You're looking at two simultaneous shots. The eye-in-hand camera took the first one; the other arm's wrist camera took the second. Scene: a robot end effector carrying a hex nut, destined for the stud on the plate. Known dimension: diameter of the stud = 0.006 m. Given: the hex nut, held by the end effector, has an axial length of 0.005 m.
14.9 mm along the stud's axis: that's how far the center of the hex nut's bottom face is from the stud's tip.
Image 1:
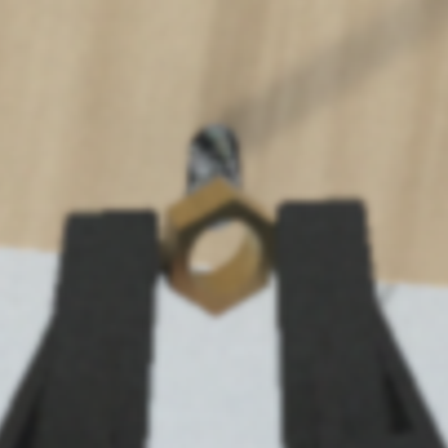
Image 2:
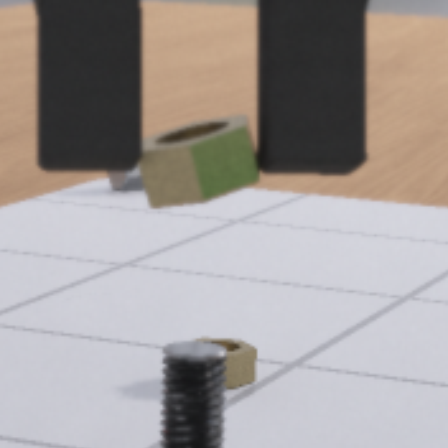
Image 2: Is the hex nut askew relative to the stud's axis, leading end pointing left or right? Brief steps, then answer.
Leading end at (206, 190)
10 mm back along its center line: (177, 76)
If it were straight, that would be at (209, 72)
The difference has a component of 32.5 px left
At about 11.86 px/mm, that's 32.5 / 11.86 = 2.7 mm
Its back end leans asin(2.7 / 10) = 16° that way, so its leading end points right
Answer: right
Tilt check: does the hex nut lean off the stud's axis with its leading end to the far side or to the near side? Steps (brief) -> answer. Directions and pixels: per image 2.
If it were straight, the hex nut would be seen about 81° from end-on
It's seen about 79° from end-on
Its back end leans 81 - 79 = 2° to the near side, so its leading end points to the far side
Answer: far side
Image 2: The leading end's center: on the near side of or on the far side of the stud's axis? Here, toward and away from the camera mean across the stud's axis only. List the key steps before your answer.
Image 2: leading end at (206, 190), stud at (194, 348)
Image 1: leading end at (210, 235), stud at (213, 204)
Let g be the gap along the axis, d the offset away from image 2's camera, and s the offset to the right in image 2
s ≈ 0.6 mm
In image 2 it looks 13.6 mm out along the axis: 0.97 g + 0.24 d = 13.6
In image 1 it looks 2.7 mm out along the axis: 0.4 g + 0.91 d - 0.1 s = 2.7
Solving: g = 14.9 mm, d = -3.5 mm
Answer: near side
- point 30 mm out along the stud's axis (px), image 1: (210, 356)
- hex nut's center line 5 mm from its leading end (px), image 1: (225, 257)
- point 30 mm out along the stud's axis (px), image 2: (204, 7)
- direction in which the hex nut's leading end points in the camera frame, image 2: [0.24, 0.93, 0.27]
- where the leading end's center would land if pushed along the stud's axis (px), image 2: (201, 358)
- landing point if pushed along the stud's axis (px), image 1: (211, 171)
